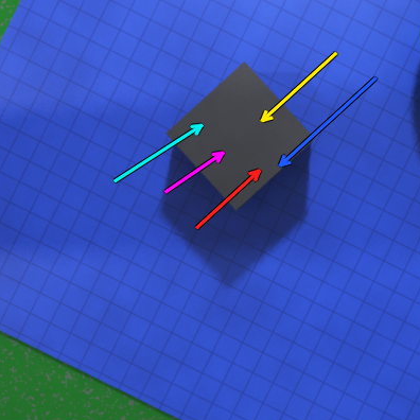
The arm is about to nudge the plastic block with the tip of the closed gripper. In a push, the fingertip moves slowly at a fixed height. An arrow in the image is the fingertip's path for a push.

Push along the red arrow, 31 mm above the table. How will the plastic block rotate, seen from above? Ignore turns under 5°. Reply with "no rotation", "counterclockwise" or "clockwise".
counterclockwise
